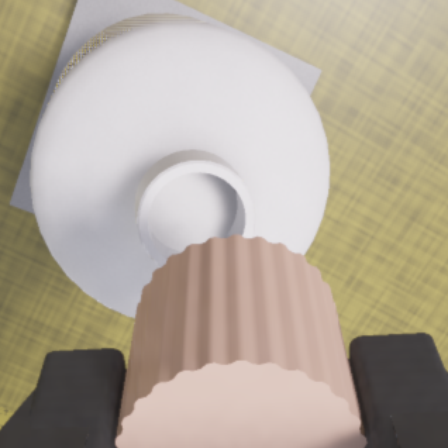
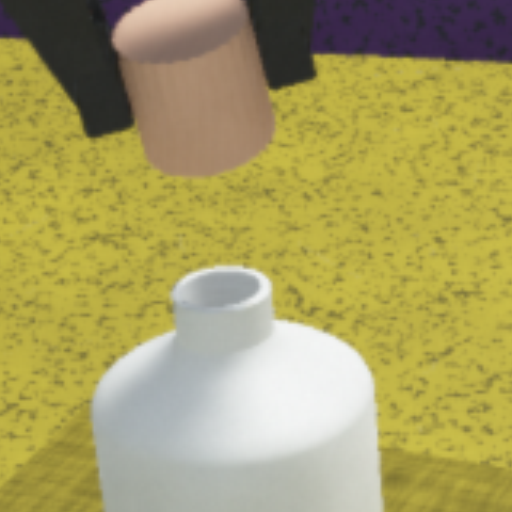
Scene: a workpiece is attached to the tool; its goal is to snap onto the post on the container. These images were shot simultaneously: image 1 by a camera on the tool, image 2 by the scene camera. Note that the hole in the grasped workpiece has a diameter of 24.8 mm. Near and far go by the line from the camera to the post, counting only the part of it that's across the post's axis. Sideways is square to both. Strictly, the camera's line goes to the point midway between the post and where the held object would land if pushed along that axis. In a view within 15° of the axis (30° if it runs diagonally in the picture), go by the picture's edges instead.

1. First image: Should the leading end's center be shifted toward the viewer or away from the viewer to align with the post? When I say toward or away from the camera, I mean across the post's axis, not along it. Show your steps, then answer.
The first image: leading end at (235, 324), post at (197, 221)
The second image: leading end at (210, 137), post at (220, 288)
Let g be the gap along the axis, d the offset away from the first image's camera, and s the offset to the right in the first image
s ≈ -0.5 mm
In the first image it looks 16.4 mm out along the axis: 0.3 g + 0.96 d + 0.01 s = 16.4
In the second image it looks 33.8 mm out along the axis: 0.9 g - 0.42 d + 0.16 s = 33.8
Solving: g = 39.8 mm, d = 4.6 mm
Final answer: toward
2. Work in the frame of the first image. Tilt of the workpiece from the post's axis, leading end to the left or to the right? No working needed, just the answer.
right
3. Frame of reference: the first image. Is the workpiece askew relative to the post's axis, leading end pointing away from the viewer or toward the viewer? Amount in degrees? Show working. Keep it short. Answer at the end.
Leading end at (235, 324)
20 mm back along its center line: (238, 409)
If it were straight, that would be at (260, 386)
The difference has a component of 15.6 px away from the viewer
At about 6.63 px/mm, that's 15.6 / 6.63 = 2.4 mm
Its rear end leans asin(2.4 / 20) = 7° that way, so its leading end points toward the viewer
Final answer: toward, 7°
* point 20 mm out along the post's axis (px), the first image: (210, 254)
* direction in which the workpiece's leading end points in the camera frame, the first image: [0.03, -0.60, 0.80]
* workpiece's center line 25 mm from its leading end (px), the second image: (184, 43)
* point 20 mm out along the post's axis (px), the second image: (212, 211)
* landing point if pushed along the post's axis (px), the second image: (226, 296)
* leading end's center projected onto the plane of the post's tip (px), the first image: (203, 244)
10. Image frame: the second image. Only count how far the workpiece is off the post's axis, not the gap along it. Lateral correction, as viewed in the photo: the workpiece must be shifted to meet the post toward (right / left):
Left
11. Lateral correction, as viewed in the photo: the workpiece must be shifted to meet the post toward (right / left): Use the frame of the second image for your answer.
Left
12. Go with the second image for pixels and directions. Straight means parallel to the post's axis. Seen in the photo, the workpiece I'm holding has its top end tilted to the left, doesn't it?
Yes
